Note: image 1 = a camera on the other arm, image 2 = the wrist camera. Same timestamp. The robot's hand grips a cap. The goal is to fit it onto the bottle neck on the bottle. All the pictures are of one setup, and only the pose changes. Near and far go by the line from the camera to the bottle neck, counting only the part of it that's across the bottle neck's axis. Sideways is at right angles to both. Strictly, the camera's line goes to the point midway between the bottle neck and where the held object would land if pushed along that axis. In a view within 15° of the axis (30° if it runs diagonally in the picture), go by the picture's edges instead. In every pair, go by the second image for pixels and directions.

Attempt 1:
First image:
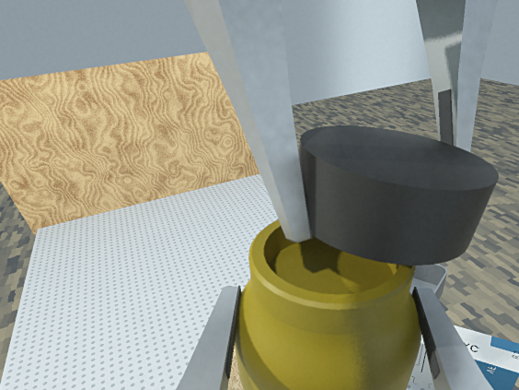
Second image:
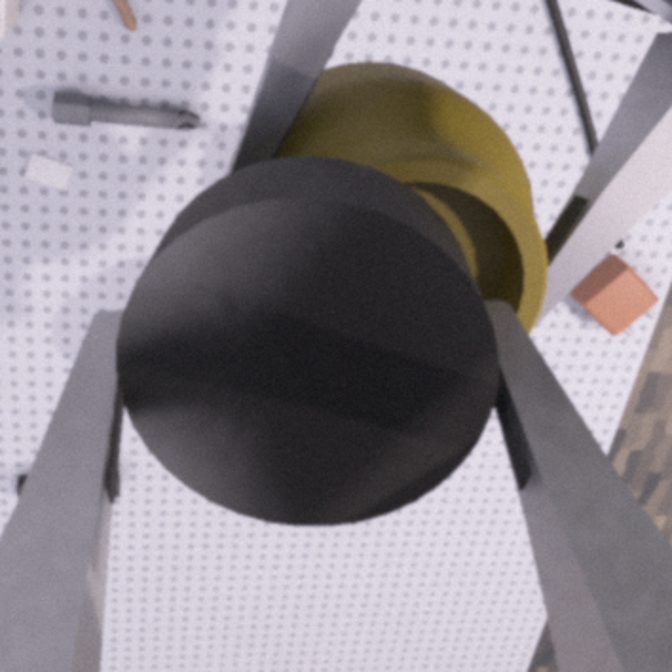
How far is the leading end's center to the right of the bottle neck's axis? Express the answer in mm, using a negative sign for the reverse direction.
-18.7

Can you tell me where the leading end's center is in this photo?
(307, 313)

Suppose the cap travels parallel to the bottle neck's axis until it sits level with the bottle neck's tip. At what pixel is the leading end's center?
(304, 300)

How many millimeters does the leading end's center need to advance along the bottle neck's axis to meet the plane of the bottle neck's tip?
5.7 mm

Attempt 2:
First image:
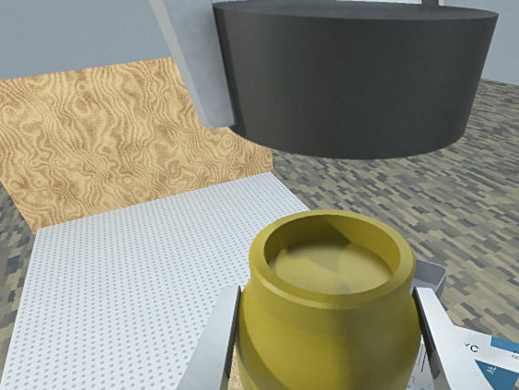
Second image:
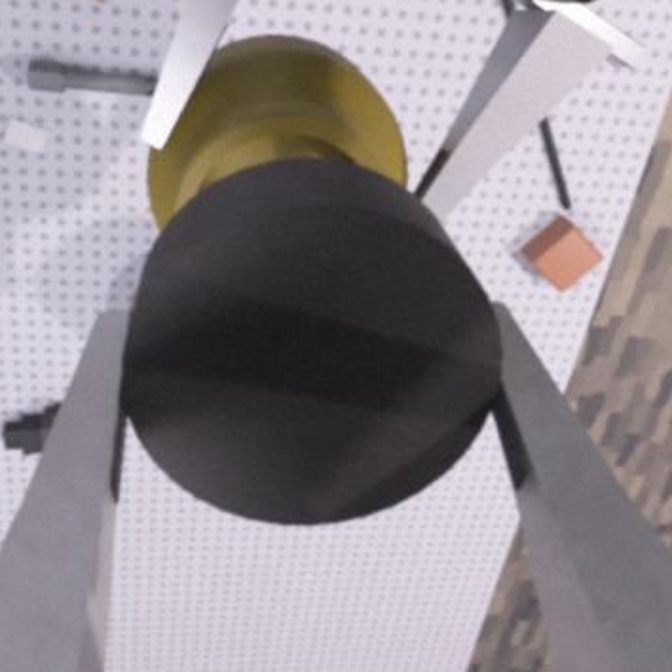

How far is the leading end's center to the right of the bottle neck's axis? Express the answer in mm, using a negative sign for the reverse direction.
0.0

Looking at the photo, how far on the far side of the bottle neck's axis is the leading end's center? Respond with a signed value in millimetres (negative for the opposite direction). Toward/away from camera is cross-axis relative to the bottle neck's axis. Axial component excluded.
0.0

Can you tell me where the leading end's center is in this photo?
(300, 313)

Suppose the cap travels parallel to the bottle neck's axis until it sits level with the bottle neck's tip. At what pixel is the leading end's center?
(285, 227)

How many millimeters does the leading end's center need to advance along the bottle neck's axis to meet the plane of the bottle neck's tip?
41.0 mm

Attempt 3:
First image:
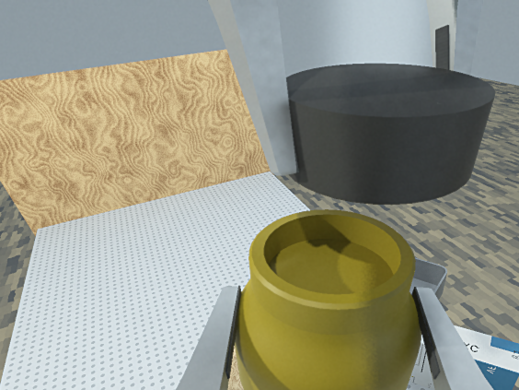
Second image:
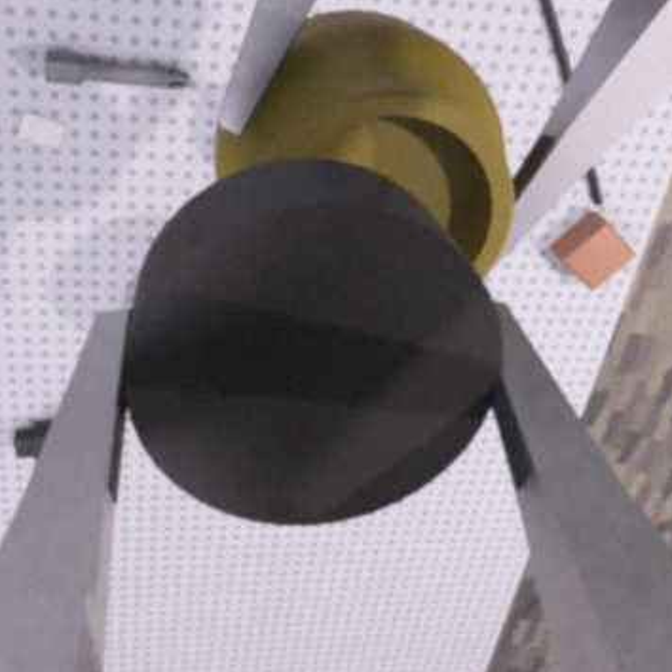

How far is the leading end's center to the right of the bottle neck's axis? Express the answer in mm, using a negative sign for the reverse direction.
-21.9

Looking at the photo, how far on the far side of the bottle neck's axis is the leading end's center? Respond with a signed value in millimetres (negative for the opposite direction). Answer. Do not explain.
0.8

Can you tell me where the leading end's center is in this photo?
(297, 313)

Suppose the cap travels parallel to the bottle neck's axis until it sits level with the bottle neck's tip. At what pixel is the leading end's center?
(287, 260)

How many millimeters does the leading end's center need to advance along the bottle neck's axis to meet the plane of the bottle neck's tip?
22.9 mm

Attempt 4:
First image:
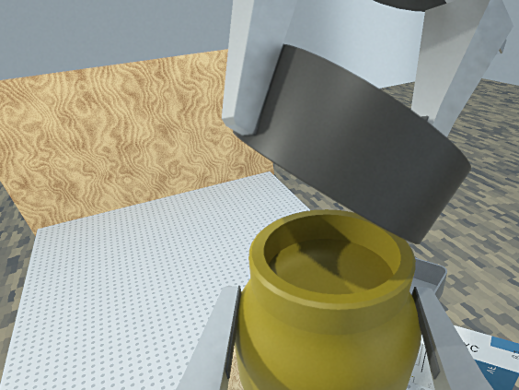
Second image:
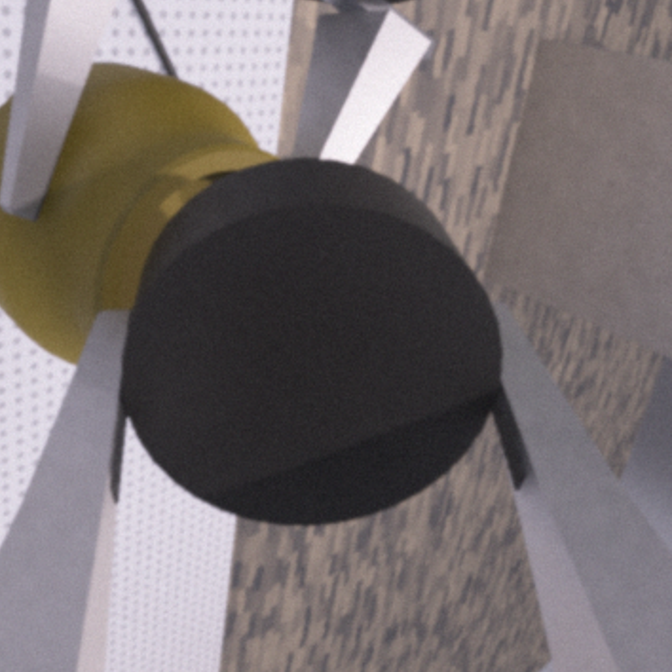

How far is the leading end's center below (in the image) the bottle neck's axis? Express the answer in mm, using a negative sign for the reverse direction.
-2.0

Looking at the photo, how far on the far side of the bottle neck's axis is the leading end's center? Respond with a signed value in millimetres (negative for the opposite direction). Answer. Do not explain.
2.2

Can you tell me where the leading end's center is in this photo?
(300, 313)

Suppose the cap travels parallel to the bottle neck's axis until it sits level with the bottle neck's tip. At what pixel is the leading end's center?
(232, 272)

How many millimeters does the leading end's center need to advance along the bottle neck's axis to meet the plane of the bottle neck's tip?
21.8 mm

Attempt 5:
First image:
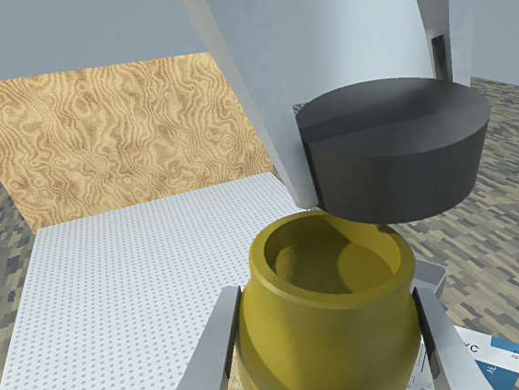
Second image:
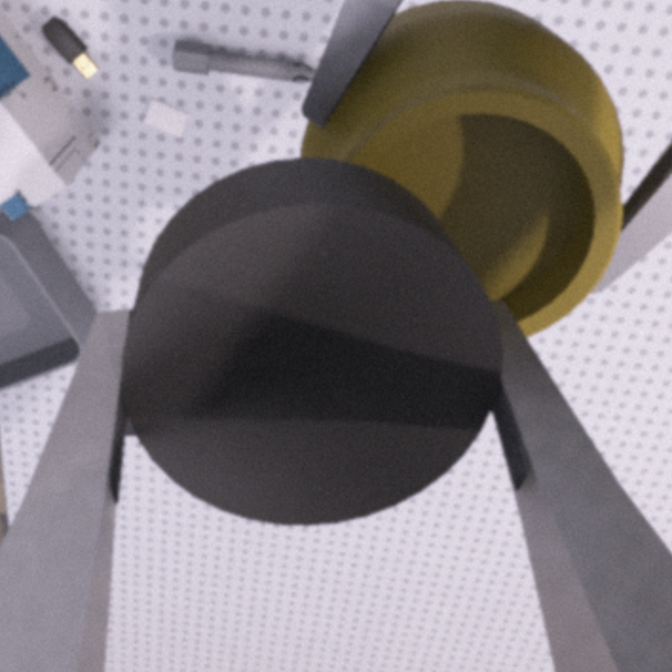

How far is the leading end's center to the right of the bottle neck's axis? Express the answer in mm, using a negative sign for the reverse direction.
-30.8

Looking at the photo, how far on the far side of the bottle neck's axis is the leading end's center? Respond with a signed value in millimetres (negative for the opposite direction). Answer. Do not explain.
9.7

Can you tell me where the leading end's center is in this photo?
(300, 313)

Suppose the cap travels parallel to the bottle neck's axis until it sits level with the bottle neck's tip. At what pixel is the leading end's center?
(307, 278)

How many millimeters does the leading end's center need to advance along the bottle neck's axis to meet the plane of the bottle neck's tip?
14.6 mm
